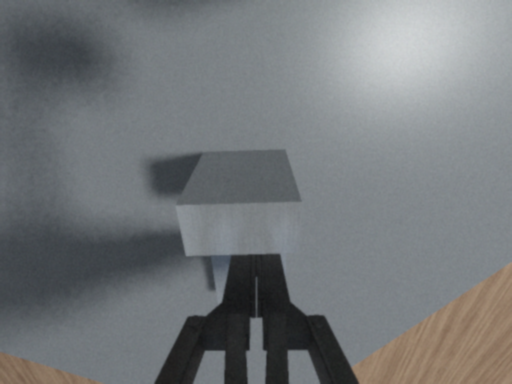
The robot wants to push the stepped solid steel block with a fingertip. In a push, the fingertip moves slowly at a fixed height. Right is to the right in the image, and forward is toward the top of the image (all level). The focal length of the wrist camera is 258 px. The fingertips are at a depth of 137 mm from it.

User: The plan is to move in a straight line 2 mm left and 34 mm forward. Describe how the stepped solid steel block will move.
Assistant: It slides along with almost no turn.
